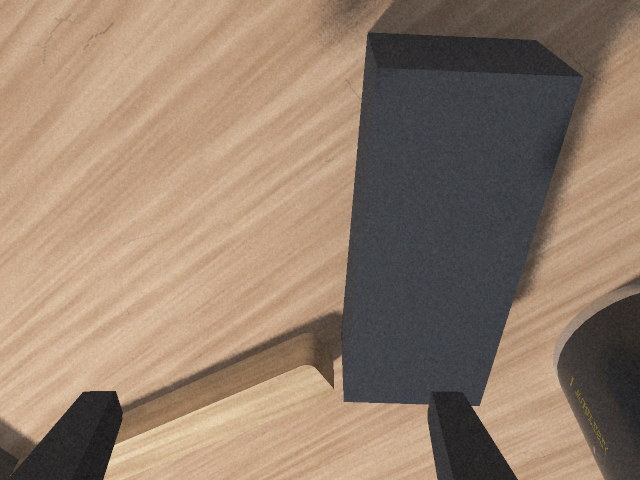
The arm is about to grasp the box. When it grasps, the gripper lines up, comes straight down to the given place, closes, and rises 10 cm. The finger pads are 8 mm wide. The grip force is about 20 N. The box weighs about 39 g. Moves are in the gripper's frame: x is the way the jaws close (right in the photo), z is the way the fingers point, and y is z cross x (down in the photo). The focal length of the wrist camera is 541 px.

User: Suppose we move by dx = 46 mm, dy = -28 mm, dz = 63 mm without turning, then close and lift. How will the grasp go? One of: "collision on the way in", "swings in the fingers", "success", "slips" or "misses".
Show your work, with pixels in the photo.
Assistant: Open fingertips: [338, 144] and [571, 144]
Their height above the table: 13 mm
Way in: clear.
The fingers overlap it by 19 mm from their tips.
Width at the pads: 45 mm
Once gripped, the pads press on it head-on.
Weight: about 39 g
Center of mass: [429, 240], 29 mm horizontally from the middle of where it's gripped
The pads can hold that.
Answer: success

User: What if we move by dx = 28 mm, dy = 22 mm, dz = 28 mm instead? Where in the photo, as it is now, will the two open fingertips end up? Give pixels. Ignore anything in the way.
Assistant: [274, 371] and [508, 371]

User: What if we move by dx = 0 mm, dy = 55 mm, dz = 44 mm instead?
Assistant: [196, 404] and [389, 405]

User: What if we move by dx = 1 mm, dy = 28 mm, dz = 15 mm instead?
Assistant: [166, 426] and [413, 427]

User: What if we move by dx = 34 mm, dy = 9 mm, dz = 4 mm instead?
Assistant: [287, 414] and [576, 414]

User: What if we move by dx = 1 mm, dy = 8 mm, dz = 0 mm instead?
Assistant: [133, 427] and [430, 428]

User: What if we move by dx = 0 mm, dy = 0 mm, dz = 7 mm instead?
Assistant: [129, 375] and [423, 376]
